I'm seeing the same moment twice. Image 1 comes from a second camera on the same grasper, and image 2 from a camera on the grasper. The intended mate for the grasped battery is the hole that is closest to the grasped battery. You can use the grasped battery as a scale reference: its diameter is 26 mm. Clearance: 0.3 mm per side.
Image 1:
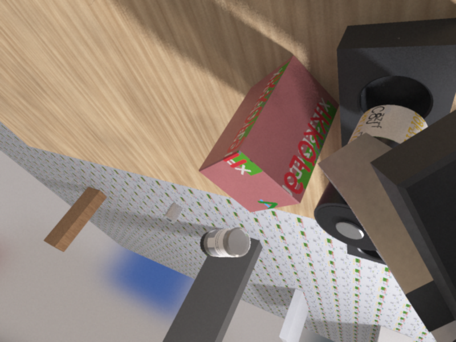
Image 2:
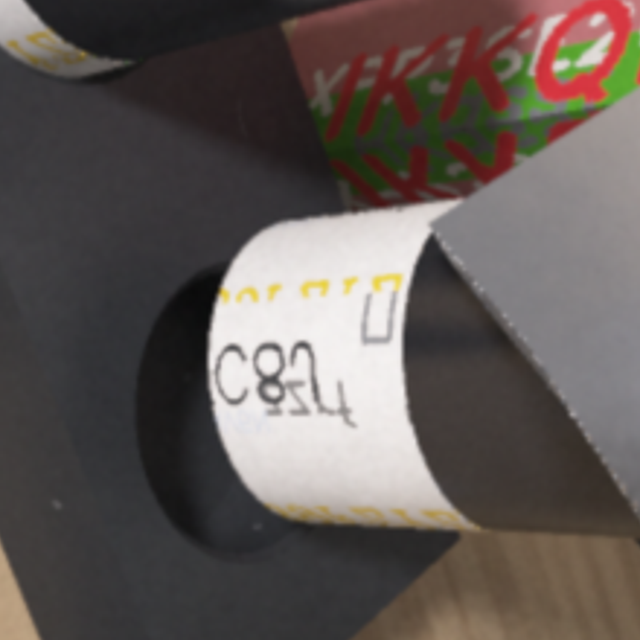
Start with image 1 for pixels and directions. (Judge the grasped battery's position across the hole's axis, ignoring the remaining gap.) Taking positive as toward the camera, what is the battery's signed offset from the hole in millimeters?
-5 mm
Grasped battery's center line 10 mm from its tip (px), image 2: (403, 366)
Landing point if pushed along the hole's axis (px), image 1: (396, 113)
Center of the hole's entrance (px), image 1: (392, 103)
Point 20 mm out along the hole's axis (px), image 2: (423, 412)

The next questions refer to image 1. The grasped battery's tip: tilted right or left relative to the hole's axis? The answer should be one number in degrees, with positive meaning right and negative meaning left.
6
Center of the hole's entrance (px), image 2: (248, 410)
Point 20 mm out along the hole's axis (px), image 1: (383, 137)
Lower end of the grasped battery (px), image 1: (391, 129)
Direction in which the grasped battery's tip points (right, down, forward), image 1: [0.52, -0.73, 0.45]
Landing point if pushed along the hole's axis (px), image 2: (220, 371)
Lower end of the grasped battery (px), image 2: (303, 369)
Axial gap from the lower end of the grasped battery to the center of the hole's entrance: 10 mm
